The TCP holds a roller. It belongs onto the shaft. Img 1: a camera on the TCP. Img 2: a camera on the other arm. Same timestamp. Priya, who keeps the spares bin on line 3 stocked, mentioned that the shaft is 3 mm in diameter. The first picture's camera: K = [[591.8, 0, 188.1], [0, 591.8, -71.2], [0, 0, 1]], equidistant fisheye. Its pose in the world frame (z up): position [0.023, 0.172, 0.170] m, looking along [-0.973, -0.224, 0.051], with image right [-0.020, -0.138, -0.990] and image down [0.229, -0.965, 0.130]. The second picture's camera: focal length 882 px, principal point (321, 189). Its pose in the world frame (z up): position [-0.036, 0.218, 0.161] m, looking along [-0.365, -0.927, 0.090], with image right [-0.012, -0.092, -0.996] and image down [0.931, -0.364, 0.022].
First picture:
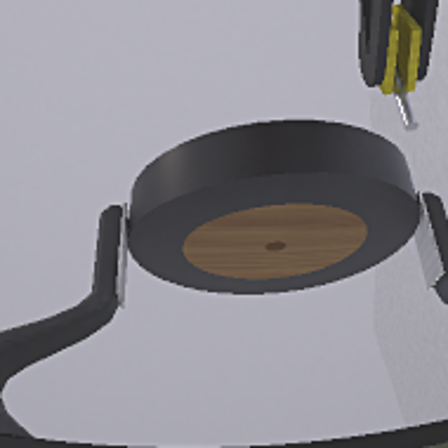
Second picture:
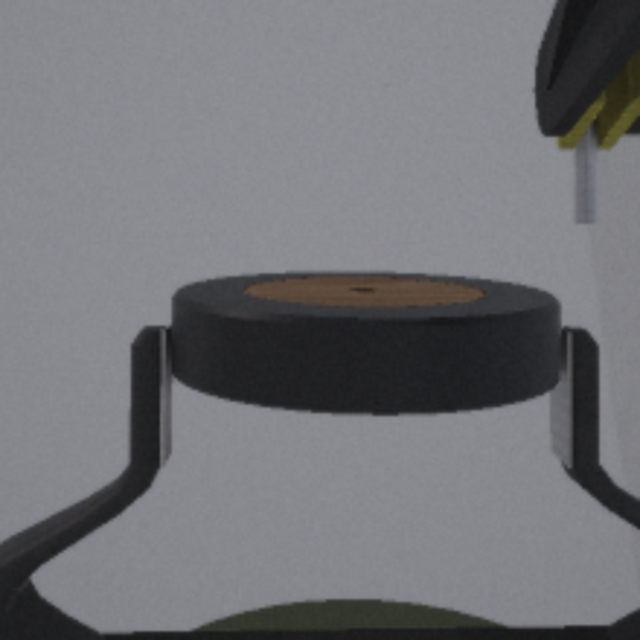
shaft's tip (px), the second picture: (586, 223)
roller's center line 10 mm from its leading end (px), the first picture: (275, 242)
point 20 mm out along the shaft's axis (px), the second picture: (586, 371)
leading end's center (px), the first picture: (271, 197)
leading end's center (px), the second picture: (364, 290)
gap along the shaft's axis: 9.8 mm
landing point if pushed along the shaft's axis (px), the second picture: (364, 221)
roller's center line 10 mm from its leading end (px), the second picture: (363, 359)
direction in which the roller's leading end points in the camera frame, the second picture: [0.01, -1.00, -0.01]
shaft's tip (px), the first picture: (411, 126)

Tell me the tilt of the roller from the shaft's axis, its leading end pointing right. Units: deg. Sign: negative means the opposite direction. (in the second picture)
1

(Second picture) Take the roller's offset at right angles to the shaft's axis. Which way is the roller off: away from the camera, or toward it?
away

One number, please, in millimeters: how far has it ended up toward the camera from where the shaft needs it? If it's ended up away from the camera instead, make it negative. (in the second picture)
-1.4 mm
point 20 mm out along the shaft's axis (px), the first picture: (437, 208)

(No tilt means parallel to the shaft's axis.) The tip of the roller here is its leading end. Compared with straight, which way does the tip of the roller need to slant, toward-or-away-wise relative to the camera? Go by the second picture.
Away from the camera
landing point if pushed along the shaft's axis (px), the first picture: (266, 158)
